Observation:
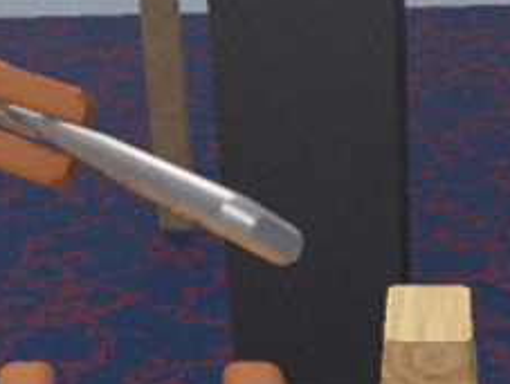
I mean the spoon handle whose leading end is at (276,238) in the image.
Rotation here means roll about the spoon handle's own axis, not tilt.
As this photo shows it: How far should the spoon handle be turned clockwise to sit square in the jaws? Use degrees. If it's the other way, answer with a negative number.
-14
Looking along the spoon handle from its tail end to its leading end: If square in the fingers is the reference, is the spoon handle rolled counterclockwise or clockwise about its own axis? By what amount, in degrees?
14° counterclockwise
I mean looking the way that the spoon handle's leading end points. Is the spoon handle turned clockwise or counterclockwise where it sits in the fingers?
counterclockwise
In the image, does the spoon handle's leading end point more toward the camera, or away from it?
toward
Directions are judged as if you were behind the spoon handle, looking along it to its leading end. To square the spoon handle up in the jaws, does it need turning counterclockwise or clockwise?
clockwise
